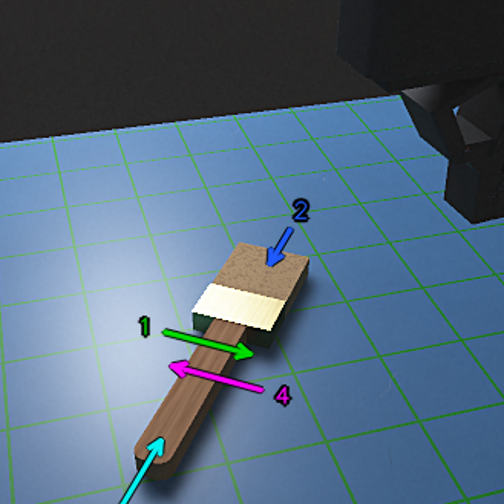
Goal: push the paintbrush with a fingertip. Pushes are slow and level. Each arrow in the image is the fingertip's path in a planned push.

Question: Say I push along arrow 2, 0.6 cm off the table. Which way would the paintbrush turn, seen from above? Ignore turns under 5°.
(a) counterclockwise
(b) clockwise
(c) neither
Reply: c
